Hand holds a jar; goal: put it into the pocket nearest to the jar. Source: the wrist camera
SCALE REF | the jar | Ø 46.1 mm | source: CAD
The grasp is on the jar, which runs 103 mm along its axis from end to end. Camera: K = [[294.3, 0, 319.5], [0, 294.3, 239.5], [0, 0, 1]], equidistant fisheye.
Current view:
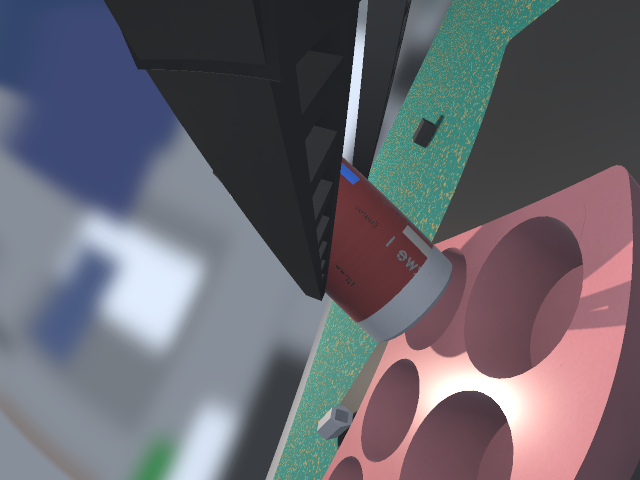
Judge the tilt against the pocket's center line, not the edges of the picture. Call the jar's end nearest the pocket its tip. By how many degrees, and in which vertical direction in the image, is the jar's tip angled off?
21° down
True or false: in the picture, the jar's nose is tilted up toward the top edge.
False
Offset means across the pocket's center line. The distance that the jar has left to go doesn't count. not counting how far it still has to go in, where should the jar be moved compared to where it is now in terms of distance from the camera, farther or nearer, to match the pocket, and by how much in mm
farther, 5.2 mm
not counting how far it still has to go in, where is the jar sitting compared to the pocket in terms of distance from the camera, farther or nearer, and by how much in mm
nearer, 5.2 mm
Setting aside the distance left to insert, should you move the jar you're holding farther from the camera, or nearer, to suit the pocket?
Farther
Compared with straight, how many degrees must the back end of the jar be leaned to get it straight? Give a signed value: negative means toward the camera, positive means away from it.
-6°
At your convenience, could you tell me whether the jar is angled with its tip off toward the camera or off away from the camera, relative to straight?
Toward
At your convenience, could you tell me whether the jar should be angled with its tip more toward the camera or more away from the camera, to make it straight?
Away
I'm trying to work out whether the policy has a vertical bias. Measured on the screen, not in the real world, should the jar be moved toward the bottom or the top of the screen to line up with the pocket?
Top
